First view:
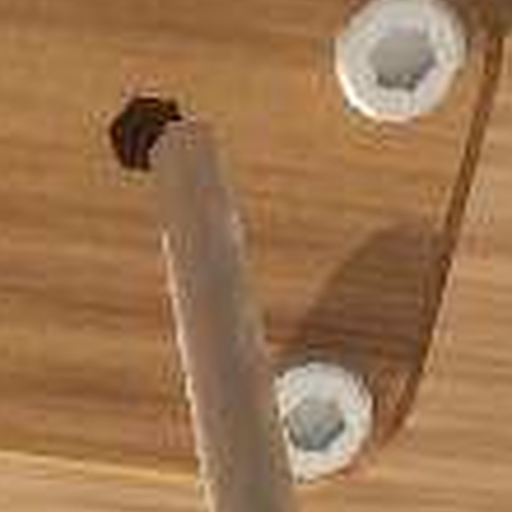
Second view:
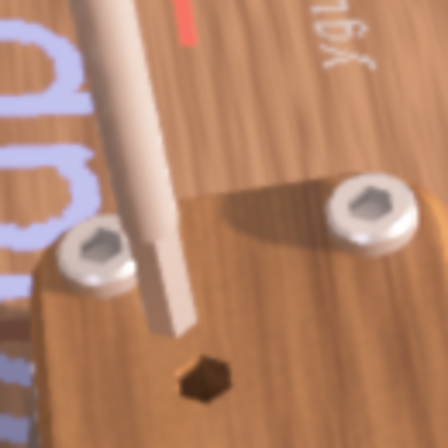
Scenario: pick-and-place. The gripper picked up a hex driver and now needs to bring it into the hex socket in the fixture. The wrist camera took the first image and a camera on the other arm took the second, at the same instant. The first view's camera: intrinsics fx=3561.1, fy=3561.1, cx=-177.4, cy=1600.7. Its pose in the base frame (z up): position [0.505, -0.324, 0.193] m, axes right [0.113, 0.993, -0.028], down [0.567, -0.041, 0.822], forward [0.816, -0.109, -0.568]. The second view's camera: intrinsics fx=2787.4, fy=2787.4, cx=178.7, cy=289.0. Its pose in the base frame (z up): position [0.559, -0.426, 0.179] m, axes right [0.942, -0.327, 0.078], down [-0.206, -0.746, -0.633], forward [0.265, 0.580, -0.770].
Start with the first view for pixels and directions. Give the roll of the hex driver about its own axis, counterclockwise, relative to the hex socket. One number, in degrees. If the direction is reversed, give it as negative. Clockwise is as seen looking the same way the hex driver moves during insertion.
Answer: 8

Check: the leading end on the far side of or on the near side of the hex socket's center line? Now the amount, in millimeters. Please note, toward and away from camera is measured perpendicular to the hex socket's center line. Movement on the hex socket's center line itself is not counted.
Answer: Near side, 0.8 mm

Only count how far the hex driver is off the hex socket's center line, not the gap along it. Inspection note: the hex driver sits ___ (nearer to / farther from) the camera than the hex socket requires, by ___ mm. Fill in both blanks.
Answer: Nearer to, 0.8 mm
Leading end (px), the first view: [186, 152]
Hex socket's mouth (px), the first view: [148, 134]
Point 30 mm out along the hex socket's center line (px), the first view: [194, 405]
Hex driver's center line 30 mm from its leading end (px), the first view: [239, 433]
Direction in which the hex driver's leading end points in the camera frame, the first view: [0.00, -0.69, 0.73]
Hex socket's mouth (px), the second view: [204, 379]
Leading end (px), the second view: [170, 318]
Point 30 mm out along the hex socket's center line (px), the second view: [138, 71]
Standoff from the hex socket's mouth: 5.3 mm
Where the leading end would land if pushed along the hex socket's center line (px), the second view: [181, 367]
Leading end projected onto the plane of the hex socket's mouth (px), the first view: [178, 109]
